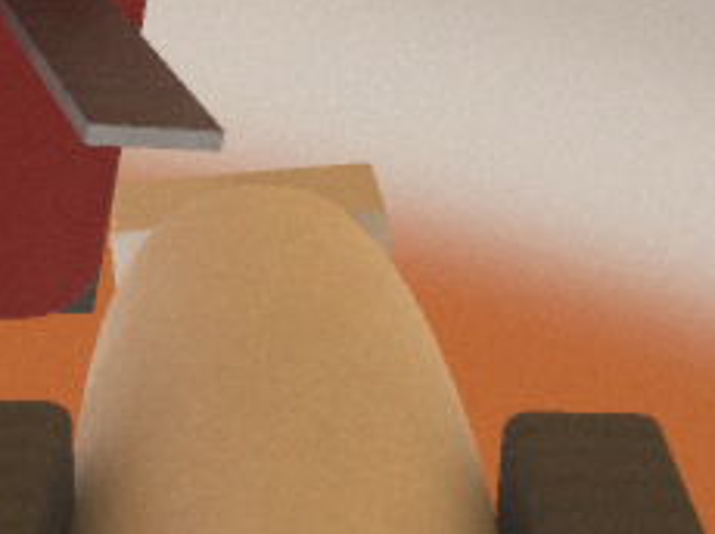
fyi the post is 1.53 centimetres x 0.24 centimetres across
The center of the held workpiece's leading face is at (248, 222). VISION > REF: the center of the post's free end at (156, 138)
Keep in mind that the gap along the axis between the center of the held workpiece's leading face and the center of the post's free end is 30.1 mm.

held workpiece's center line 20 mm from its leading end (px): (258, 319)
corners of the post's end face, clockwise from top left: (89, 124), (225, 131), (221, 151), (85, 144)
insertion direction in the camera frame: [-0.39, -0.44, 0.81]
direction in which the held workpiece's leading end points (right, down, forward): [-0.10, -0.39, 0.92]
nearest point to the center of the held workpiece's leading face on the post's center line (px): (253, 265)
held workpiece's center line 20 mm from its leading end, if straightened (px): (335, 331)
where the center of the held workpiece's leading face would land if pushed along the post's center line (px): (150, 99)
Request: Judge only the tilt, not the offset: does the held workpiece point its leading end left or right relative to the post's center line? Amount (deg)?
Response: 17 deg right
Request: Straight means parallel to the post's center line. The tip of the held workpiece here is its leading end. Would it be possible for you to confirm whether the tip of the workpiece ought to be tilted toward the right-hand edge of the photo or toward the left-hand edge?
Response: It ought to be tilted toward the left-hand edge.
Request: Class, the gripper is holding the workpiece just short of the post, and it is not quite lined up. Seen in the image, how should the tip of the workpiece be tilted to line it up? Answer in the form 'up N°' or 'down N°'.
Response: up 6°
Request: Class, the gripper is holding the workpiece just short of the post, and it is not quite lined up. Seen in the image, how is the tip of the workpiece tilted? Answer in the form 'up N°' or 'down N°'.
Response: down 6°
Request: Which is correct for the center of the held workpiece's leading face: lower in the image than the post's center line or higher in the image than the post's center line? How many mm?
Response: 5 mm higher
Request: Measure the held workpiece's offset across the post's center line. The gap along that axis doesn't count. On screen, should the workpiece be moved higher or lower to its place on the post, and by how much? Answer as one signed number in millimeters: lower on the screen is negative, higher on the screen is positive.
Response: -5 mm
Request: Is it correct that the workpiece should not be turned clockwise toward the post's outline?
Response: No
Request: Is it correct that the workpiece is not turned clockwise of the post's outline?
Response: Yes
